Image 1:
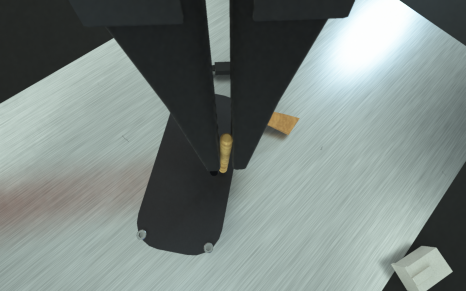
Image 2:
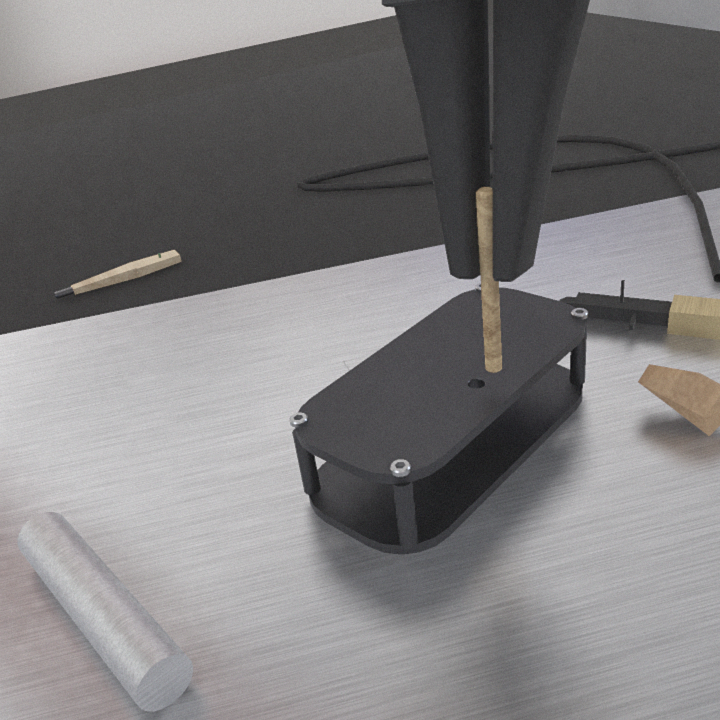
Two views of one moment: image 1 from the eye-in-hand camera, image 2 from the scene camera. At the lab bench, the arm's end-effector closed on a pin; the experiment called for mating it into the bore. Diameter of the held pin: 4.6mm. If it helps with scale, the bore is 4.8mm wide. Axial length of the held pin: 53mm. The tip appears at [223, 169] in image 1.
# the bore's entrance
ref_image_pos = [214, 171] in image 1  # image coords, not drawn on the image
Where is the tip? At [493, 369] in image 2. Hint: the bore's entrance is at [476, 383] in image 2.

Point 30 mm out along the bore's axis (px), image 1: [213, 158]
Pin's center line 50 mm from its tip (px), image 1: [226, 141]
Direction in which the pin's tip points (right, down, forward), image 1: [-0.07, 0.31, 0.95]
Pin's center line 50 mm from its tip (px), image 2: [485, 201]
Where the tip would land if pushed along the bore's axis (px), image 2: [494, 386]
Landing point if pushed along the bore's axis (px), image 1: [222, 171]

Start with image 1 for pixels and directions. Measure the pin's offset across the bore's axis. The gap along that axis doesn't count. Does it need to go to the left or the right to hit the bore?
left

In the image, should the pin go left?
Yes

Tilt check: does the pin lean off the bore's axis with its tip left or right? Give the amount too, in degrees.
0°

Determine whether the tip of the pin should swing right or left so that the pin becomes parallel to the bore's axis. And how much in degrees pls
0°

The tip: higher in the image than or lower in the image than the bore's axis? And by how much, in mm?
Higher, 1 mm
